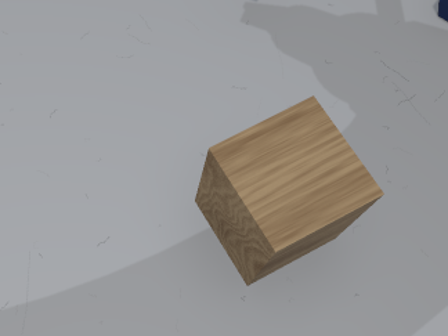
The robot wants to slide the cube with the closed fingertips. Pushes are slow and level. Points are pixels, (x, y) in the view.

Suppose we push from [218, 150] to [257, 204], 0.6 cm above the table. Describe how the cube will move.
It slides along with almost no turn.
